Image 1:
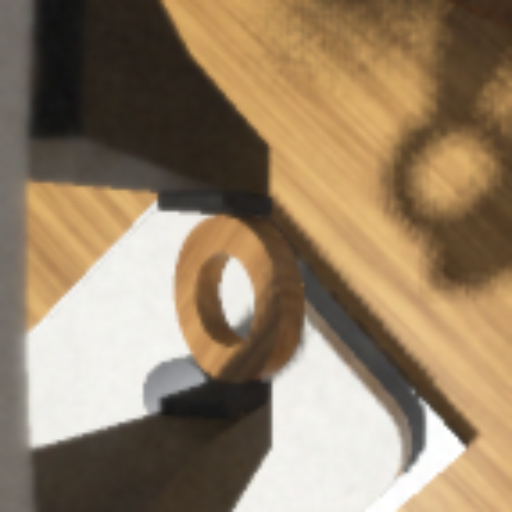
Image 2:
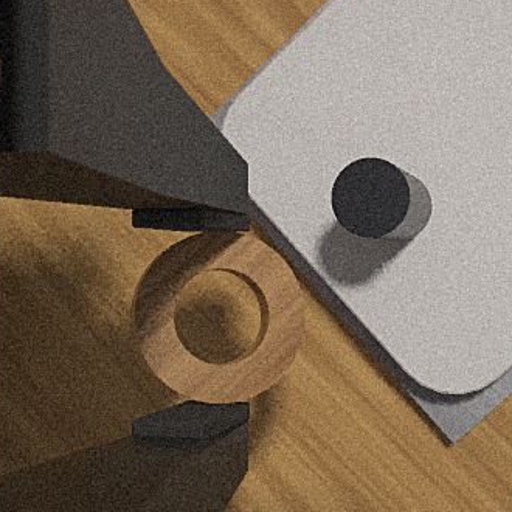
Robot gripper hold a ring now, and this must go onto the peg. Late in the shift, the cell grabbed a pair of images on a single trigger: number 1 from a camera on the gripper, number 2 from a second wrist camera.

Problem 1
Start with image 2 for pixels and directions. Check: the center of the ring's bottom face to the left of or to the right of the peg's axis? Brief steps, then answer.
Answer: Leading end at (215, 317), peg at (370, 197)
Gap along the axis ≈ 16.2 mm
Pushed straight on, it lands at (251, 311)
Its miss has a component of 119.0 px left
Scale that way ≈ 6.69 px/mm
Offset = 119.0 / 6.69 = 17.8 mm
Answer: Left

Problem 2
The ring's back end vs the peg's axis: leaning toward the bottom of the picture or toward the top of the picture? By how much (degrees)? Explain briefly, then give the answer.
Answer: Leading end at (215, 317)
10 mm back along its center line: (231, 315)
If it were straight, that would be at (188, 321)
The difference has a component of 6.0 px toward the top of the picture
At about 8.17 px/mm, that's 6.0 / 8.17 = 0.7 mm
Its back end leans asin(0.7 / 10) = 4° that way, so its leading end points toward the bottom of the picture
Answer: 4° up

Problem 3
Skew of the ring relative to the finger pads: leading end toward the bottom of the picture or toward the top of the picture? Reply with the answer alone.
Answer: Down

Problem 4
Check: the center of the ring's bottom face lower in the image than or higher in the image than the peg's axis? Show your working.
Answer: Leading end at (215, 317), peg at (370, 197)
Gap along the axis ≈ 16.2 mm
Pushed straight on, it lands at (251, 311)
Its miss has a component of 114.1 px toward the bottom of the picture
Scale that way ≈ 6.88 px/mm
Offset = 114.1 / 6.88 = 16.6 mm
Answer: Lower

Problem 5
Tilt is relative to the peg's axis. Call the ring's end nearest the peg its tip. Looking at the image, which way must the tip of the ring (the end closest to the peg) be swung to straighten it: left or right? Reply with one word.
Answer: right

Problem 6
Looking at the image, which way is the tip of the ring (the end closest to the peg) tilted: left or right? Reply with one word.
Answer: left

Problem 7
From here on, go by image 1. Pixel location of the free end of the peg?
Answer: (176, 396)

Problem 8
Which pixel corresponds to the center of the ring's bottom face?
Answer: (249, 296)

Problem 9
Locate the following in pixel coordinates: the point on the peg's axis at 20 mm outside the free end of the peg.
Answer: (119, 416)

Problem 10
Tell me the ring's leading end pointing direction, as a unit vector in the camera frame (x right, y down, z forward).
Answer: [0.67, -0.07, 0.73]

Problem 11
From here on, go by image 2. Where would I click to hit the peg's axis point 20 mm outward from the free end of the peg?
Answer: (340, 187)

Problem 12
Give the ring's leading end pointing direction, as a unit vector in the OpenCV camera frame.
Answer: [-0.33, 0.07, 0.94]

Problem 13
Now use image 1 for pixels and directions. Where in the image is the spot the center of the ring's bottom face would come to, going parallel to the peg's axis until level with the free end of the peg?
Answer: (285, 291)
